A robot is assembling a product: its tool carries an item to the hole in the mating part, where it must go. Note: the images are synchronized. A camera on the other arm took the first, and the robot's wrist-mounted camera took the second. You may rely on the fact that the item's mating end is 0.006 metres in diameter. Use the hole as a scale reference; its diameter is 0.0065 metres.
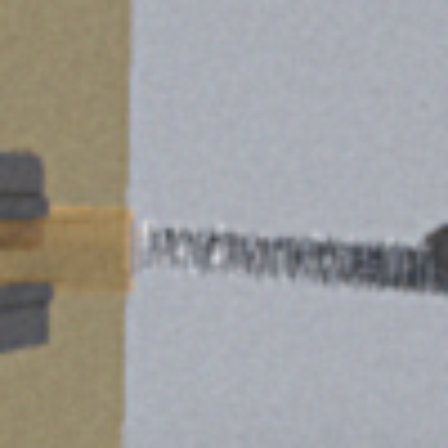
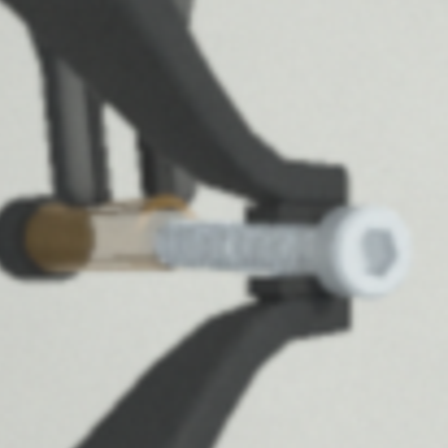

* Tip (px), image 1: (141, 246)
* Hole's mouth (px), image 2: (169, 233)

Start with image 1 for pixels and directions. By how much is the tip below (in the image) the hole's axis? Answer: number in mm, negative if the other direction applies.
-0.3
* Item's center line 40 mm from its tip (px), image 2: (354, 251)
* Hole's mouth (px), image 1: (132, 249)
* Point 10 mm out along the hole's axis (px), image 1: (228, 248)
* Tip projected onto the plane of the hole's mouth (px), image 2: (171, 243)
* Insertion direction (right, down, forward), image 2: [-0.64, 0.00, 0.77]
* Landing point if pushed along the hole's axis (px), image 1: (133, 246)

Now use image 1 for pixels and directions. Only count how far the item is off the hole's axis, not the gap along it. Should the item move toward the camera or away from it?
toward

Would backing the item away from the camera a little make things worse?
Yes
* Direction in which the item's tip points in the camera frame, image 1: [-0.99, -0.08, 0.08]

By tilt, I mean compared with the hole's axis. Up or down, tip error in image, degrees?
Up 5°

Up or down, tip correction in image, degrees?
Down 5°
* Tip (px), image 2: (175, 243)
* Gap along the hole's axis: 0.9 mm

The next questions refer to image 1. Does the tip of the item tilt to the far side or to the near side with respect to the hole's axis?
Near side

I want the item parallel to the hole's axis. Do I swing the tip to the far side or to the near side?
Far side

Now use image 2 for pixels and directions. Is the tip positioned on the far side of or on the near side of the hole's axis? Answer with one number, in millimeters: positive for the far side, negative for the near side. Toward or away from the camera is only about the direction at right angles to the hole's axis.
0.2
